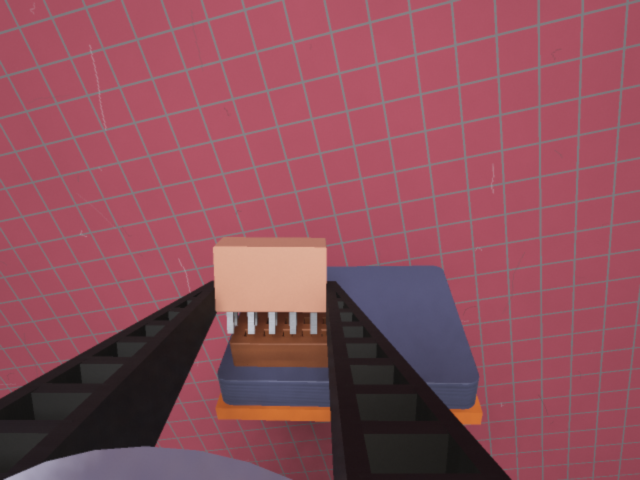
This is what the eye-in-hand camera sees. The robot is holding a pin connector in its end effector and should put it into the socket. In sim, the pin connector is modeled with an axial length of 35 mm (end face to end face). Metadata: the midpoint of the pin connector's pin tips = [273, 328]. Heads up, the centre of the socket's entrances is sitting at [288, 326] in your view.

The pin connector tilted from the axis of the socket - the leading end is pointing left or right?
Left

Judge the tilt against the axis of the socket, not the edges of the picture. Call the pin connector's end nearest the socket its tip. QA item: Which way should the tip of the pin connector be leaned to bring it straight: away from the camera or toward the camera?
The tip should be leaned 14.9° away from the camera.

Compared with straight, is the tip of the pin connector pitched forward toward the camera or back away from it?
The tip is pitched forward toward the camera.

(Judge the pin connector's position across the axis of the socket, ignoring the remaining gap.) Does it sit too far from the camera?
No.

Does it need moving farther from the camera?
Yes.

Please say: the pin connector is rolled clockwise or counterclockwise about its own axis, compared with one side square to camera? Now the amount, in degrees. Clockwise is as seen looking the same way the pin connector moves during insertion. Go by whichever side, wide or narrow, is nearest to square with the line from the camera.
Clockwise, 5.7°

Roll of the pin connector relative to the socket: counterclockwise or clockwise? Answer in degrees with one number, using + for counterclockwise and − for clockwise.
4.7

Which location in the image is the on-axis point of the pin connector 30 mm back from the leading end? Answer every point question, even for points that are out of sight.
[272, 255]

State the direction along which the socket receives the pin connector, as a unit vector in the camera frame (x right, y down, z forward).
[0.05, 0.88, 0.47]

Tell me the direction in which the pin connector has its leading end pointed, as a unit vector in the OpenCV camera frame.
[-0.01, 0.98, 0.21]

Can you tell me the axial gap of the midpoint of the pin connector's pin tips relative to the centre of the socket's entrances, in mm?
5.7 mm

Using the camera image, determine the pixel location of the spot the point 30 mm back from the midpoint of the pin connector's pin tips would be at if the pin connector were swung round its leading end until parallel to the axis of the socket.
[265, 263]

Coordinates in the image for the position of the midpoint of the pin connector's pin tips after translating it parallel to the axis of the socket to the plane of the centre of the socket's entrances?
[274, 339]
